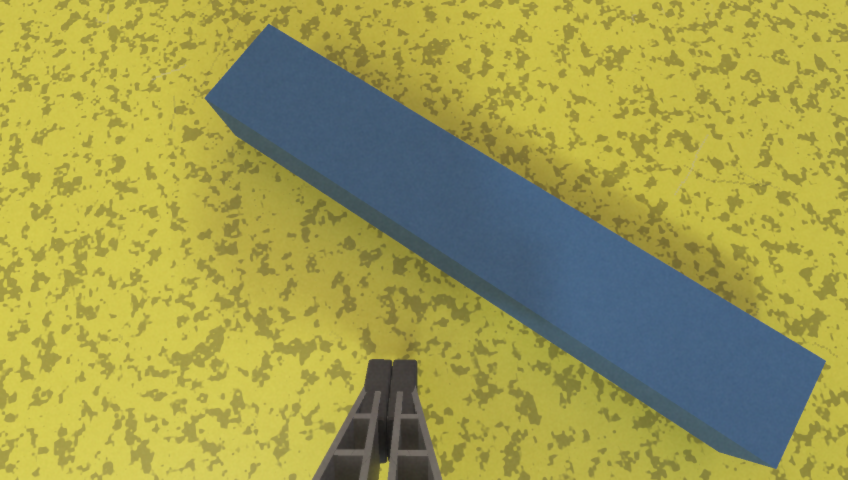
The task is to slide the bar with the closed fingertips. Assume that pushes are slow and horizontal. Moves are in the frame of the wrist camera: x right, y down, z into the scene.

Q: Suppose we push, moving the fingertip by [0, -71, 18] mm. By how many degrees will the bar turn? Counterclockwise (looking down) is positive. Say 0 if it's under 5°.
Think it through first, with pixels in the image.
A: The push goes from [393, 379] to [395, 146].
In the image, it goes mostly up.
The center of mass is at [487, 231].
The push's line passes left of the center of mass.
Pushing up, left of the center of mass, turns it clockwise.
Answer: -17

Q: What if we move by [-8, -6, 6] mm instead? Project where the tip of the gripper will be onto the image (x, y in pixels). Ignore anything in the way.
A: [367, 353]

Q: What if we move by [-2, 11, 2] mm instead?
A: [387, 414]
